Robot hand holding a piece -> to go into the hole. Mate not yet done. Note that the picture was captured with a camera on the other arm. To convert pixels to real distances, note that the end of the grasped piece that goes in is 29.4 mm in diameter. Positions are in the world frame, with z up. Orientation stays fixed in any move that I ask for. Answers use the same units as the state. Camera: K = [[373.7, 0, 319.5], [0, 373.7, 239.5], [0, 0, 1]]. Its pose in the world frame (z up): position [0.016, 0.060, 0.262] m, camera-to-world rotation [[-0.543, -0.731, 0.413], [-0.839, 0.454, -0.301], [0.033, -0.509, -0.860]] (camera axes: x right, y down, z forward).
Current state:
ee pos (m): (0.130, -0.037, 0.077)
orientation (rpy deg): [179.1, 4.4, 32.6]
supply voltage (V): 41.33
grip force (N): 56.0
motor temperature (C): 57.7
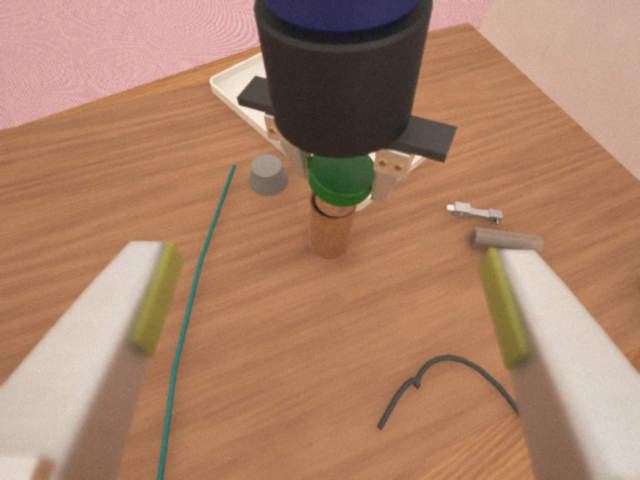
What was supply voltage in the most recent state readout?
41.33 V

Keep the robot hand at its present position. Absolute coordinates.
(0.130, -0.037, 0.077)

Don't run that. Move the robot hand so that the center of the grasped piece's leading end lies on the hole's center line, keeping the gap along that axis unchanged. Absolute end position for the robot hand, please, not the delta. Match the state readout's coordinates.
(0.133, -0.037, 0.077)
